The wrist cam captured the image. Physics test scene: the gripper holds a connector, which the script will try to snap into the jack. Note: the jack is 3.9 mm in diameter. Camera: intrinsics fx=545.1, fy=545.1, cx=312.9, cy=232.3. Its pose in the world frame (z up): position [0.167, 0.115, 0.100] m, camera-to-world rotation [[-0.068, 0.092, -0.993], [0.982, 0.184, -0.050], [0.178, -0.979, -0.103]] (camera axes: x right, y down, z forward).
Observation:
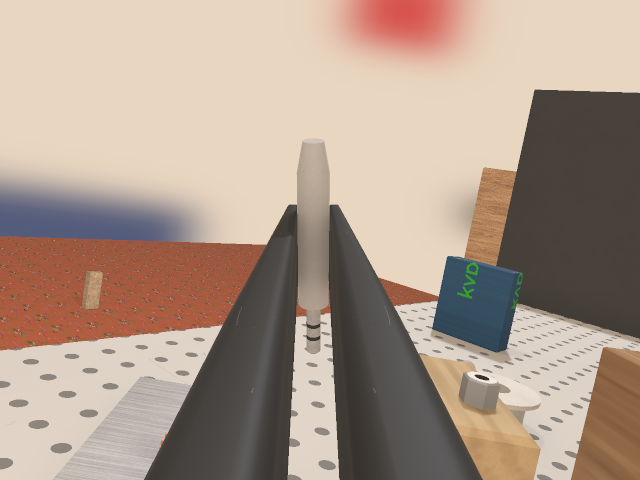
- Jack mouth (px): x=482, y=377
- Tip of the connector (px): x=313, y=351
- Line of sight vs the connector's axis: 55°
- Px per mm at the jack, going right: 4.0
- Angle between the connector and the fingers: 90°
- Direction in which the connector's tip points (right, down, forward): [0.00, 0.92, 0.38]

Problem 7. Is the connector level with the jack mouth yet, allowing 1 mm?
Yes
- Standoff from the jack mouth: 0.6 mm
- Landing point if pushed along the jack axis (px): x=313, y=353
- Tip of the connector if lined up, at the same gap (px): x=482, y=375

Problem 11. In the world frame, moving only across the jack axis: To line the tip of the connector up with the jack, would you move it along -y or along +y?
+y

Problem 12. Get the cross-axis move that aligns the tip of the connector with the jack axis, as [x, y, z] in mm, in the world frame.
[-7.5, 44.5, 0.0]

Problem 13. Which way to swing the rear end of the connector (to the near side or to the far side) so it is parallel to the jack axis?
Far side

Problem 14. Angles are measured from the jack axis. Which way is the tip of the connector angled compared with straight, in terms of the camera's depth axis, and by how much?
Away from the camera, 18°

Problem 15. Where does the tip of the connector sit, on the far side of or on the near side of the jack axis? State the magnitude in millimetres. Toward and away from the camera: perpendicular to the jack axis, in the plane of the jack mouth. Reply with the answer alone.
14.1 mm to the near side

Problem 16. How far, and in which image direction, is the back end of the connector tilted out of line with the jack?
6° to the left

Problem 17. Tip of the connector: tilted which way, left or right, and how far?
6° to the right

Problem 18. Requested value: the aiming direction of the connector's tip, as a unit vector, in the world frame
[-0.30, 0.15, -0.94]

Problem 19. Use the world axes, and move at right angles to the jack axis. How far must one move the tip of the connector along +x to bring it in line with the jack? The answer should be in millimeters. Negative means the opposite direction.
-7.5

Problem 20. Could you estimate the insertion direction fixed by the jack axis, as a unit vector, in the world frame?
[0.00, 0.00, -1.00]
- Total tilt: 19°
